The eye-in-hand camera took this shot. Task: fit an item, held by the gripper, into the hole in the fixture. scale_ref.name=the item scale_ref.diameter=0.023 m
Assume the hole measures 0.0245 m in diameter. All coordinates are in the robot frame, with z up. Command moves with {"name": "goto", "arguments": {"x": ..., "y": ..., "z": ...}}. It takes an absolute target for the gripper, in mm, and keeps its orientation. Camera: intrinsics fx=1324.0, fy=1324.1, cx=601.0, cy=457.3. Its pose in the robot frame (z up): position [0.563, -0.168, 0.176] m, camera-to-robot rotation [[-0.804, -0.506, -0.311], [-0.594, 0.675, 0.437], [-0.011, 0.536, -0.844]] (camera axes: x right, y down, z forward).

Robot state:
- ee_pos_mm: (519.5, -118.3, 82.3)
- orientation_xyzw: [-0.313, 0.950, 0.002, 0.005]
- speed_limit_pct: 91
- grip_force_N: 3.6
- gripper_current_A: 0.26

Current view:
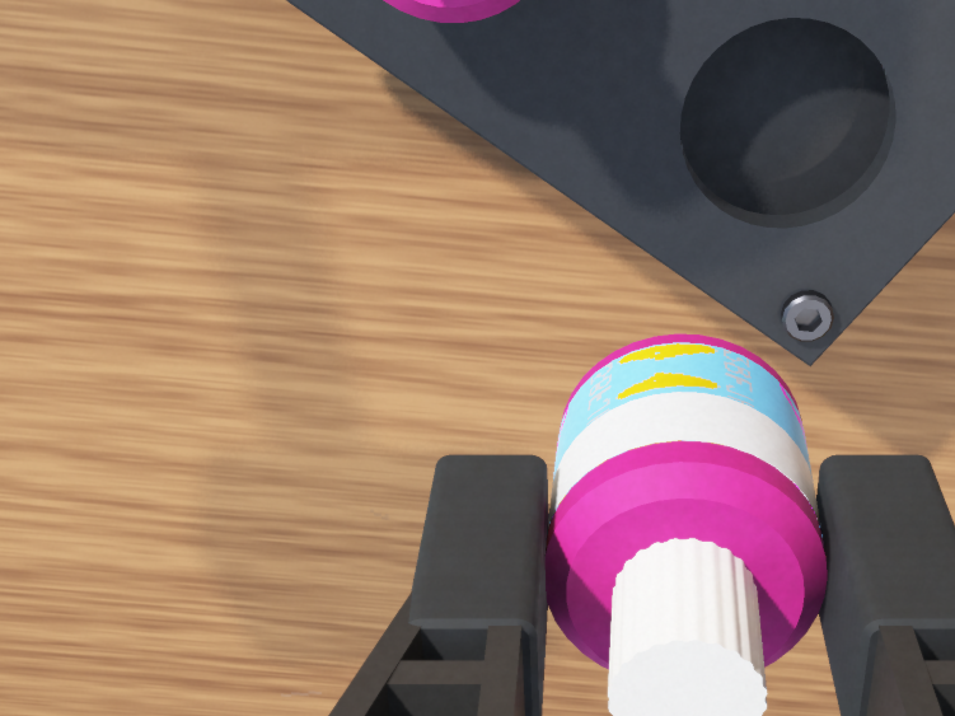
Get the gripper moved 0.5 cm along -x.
{"name": "goto", "arguments": {"x": 514.5, "y": -118.3, "z": 82.3}}
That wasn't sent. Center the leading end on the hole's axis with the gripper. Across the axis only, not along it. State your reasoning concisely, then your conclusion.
Now at (519.5, -118.3, 82.3)
Move by (-0.6, -21.4, 0.0)
x: 519.5 - 0.6 = 518.9
y: -118.3 - 21.4 = -139.7
z: 82.3 + 0.0 = 82.3
So: {"name": "goto", "arguments": {"x": 518.9, "y": -139.7, "z": 82.3}}
